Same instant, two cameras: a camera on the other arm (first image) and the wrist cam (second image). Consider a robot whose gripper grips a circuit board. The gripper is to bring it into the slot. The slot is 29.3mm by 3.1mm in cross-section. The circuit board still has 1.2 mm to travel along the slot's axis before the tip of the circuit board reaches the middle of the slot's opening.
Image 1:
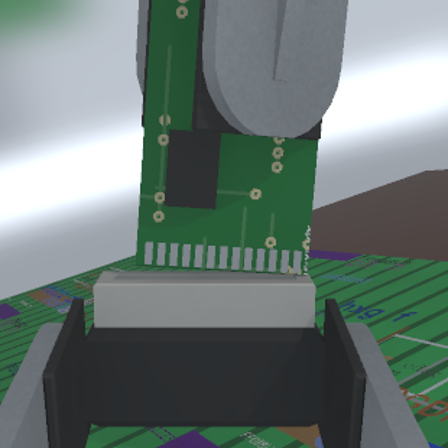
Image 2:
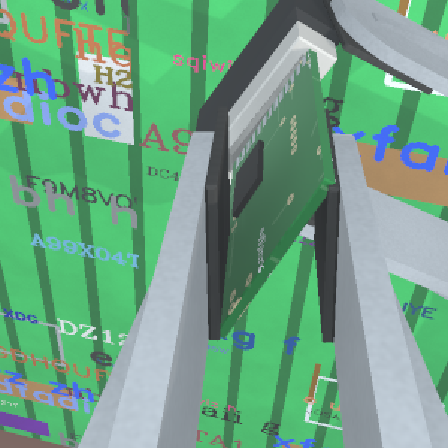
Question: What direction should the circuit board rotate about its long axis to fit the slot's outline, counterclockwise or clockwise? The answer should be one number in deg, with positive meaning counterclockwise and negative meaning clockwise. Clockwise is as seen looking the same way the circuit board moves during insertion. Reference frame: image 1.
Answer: -3

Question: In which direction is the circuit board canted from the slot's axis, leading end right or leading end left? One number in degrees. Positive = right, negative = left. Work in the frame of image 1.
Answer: -4

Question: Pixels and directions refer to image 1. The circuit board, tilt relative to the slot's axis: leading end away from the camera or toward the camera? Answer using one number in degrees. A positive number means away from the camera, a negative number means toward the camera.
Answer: -3

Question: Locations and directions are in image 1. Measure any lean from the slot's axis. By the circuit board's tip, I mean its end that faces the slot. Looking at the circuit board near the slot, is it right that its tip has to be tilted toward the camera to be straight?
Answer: No

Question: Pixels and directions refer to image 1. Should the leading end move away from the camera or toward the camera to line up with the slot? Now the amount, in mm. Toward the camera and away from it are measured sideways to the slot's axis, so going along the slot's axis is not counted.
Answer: 0.0 mm

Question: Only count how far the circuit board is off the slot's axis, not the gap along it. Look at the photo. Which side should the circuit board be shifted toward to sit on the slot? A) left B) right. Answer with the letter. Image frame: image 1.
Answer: A

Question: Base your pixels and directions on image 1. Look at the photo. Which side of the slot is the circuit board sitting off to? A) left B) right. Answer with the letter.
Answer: B

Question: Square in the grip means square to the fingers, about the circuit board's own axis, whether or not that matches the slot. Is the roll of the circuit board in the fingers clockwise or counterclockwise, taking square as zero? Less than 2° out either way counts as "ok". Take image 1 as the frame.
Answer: clockwise
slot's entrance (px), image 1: [204, 276]
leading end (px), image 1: [221, 270]
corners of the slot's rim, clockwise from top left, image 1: [115, 274], [293, 274], [295, 279], [113, 279]
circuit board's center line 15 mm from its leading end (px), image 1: [228, 177]
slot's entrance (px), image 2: [265, 116]
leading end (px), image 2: [273, 109]
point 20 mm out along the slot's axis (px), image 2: [264, 183]
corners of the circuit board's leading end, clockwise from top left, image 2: [308, 48], [316, 52], [240, 167], [233, 163]
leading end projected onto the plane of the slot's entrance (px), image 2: [273, 106]
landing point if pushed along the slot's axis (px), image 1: [221, 276]

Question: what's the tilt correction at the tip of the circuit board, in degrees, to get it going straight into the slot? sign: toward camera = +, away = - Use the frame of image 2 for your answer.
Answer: +5°

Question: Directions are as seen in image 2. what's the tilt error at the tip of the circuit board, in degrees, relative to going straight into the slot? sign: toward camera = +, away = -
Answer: -5°

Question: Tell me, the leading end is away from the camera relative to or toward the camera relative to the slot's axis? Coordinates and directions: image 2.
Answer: toward
